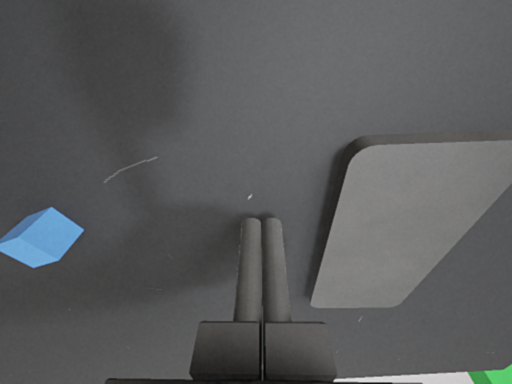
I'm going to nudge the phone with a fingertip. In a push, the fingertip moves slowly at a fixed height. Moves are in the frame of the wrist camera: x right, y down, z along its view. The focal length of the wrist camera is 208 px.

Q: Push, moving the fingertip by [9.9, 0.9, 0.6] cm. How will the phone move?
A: It slides, and turns clockwise by about 25° (seen from above).

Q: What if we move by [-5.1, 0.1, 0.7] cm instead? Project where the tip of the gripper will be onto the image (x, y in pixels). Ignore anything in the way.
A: [177, 228]
